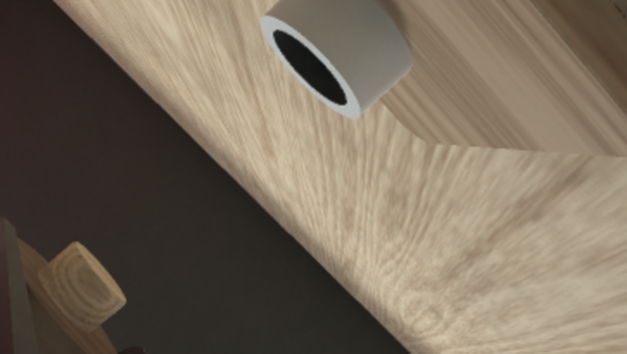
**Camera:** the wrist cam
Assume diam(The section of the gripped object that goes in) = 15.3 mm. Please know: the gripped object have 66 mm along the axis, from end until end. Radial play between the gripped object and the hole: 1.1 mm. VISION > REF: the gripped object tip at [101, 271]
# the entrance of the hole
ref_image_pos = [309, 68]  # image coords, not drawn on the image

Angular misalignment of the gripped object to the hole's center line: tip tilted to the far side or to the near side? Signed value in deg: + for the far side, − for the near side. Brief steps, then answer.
Tip at [101, 271]
10 mm back along its center line: [61, 304]
If it were straight, that would be at [63, 307]
The difference has a component of 0.1 px to the near side
At about 1.07 px/mm, that's 0.1 / 1.07 = 0.1 mm
Its tail end leans asin(0.1 / 10) = 1° that way, so its tip points to the far side
=> 1

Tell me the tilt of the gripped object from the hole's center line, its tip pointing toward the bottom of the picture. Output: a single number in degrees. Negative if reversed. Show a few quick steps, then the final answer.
Tip at [101, 271]
10 mm back along its center line: [61, 304]
If it were straight, that would be at [63, 307]
The difference has a component of 3.4 px toward the top of the picture
At about 5.21 px/mm, that's 3.4 / 5.21 = 0.7 mm
Its tail end leans asin(0.7 / 10) = 4° that way, so its tip points toward the bottom of the picture
=> 4
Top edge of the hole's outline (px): [273, 31]
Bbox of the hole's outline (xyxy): [273, 29, 346, 105]
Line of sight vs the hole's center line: 77°

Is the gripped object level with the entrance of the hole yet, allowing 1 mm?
No
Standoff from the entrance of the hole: 49.7 mm
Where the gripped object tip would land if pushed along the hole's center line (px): [310, 73]
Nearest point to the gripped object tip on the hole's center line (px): [97, 269]
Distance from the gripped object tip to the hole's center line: 1.9 mm
